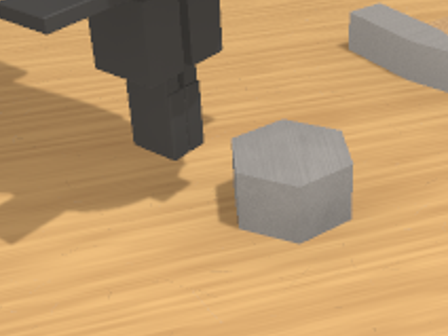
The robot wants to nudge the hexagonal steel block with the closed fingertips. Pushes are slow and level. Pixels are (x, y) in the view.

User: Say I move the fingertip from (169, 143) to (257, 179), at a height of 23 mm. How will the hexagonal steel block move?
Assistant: It slides, and turns counterclockwise by about 30° (seen from above).
